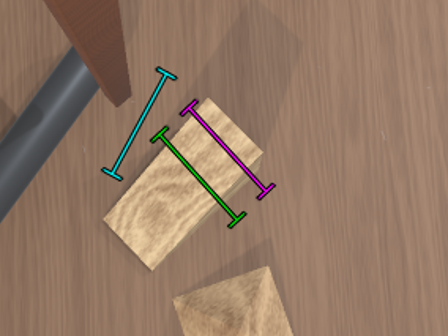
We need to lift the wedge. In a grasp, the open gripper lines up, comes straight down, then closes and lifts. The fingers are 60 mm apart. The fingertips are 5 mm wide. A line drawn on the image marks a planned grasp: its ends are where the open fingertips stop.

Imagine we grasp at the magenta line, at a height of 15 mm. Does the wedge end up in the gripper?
Yes.
